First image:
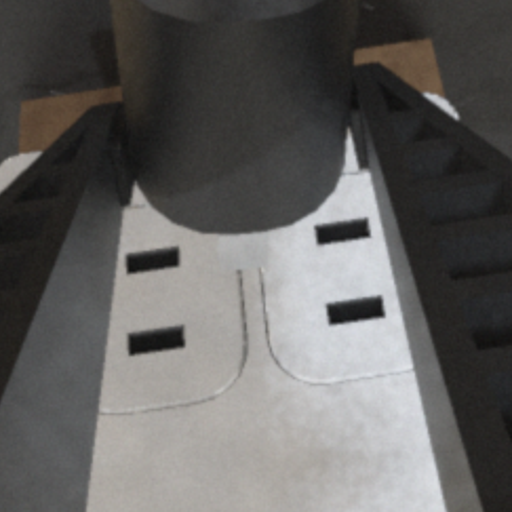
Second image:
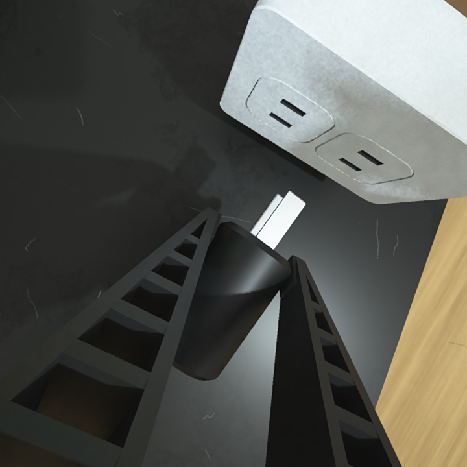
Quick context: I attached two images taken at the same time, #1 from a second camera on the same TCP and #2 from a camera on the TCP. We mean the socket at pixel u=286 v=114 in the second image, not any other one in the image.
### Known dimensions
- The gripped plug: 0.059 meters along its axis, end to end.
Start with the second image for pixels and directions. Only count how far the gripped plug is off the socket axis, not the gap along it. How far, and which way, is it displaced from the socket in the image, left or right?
14 mm right
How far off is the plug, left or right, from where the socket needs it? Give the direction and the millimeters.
14 mm right
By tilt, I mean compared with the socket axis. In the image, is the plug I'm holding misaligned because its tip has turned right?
Yes
